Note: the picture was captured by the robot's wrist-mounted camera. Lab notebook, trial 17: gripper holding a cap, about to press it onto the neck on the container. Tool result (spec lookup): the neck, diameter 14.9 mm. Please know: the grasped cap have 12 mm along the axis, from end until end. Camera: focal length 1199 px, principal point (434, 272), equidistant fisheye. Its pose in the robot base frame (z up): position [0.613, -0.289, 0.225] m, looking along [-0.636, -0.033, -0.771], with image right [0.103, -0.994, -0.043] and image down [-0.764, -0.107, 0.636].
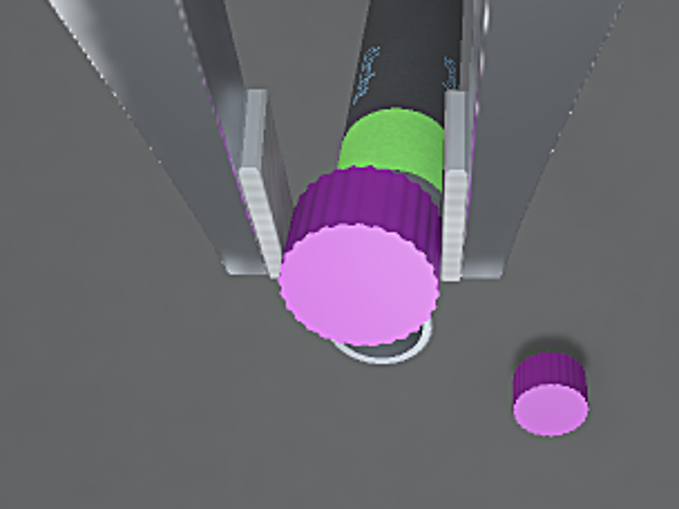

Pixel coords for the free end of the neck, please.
(378, 325)
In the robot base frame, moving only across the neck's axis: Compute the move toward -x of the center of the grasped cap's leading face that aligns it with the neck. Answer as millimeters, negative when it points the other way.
16.8
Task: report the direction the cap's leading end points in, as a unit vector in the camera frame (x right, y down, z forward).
[0.05, -0.64, 0.77]
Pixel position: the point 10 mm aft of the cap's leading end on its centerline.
(359, 278)
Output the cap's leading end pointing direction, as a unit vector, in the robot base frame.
[0.01, -0.01, -1.00]
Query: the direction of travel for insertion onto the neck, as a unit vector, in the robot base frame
[0.00, 0.00, -1.00]
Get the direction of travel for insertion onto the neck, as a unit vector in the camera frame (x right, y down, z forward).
[0.04, -0.64, 0.77]
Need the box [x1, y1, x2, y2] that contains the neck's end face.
[324, 284, 432, 365]
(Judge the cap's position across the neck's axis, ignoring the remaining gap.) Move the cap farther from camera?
Yes
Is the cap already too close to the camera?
Yes
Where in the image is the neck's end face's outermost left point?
(324, 319)
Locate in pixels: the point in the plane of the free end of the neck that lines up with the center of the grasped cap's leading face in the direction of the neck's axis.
(367, 226)
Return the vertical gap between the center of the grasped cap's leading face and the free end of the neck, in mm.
0.3 mm
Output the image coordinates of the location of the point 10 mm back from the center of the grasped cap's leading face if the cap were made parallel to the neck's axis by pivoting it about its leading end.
(360, 278)
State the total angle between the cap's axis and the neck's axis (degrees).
1°
